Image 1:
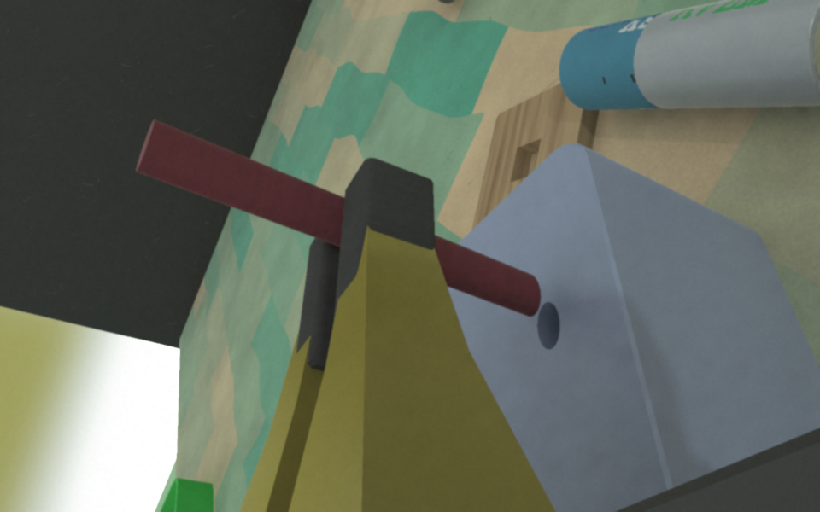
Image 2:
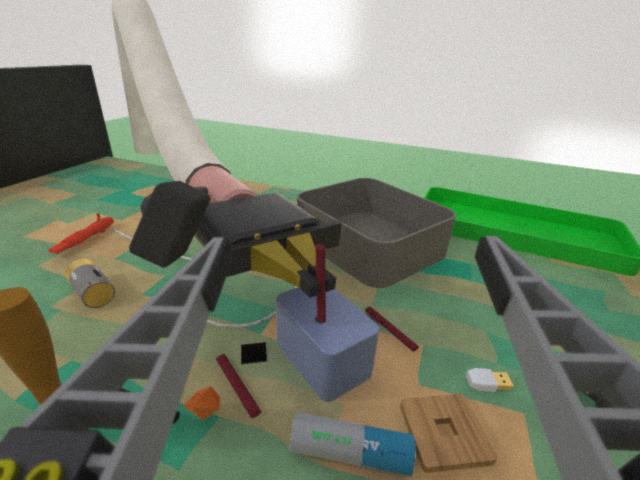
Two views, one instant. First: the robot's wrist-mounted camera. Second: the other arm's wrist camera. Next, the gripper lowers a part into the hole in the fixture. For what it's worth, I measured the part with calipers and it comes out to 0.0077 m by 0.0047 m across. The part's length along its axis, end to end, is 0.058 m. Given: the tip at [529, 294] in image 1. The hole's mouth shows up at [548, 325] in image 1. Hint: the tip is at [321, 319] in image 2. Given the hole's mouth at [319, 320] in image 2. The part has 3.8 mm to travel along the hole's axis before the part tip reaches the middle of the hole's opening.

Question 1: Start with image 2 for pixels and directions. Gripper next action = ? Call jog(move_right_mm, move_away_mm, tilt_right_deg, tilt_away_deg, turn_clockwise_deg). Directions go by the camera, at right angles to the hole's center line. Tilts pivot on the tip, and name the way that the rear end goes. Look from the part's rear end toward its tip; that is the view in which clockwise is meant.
jog(-1.7, 3.6, 3, 1, 5)

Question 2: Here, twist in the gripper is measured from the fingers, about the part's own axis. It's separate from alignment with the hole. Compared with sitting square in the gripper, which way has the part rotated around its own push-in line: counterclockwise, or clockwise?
It has rotated counterclockwise, by 4 degrees.

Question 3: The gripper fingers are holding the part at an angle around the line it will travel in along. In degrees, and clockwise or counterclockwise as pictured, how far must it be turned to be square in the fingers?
4 degrees, clockwise

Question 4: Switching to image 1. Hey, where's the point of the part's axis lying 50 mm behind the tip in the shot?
[214, 172]

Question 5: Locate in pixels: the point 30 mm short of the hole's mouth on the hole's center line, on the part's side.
[375, 268]

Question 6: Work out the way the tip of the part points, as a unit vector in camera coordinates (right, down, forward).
[0.83, 0.32, 0.46]

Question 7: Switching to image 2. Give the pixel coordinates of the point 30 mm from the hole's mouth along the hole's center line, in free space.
[320, 285]

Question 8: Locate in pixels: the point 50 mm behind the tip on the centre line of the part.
[320, 258]

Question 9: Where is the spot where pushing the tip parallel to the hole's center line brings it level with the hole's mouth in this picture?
[321, 323]

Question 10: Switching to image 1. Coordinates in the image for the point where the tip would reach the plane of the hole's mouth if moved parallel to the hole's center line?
[548, 301]

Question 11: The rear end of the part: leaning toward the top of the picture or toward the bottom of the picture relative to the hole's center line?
up

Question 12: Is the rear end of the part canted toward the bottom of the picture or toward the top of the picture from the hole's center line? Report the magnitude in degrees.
up, 2°
